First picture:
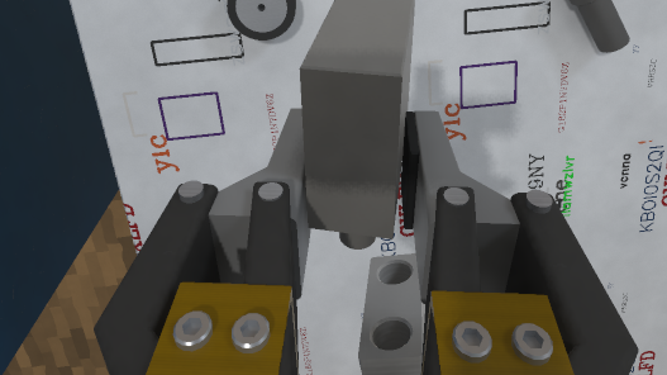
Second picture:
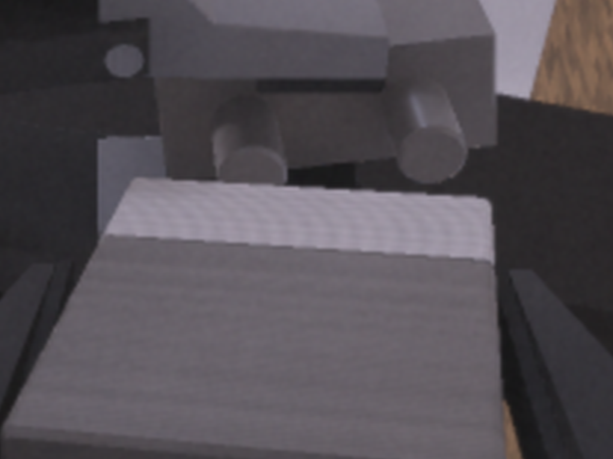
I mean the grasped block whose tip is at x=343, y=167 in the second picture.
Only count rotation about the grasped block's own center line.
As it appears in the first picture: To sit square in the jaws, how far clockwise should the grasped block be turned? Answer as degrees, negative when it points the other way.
-7
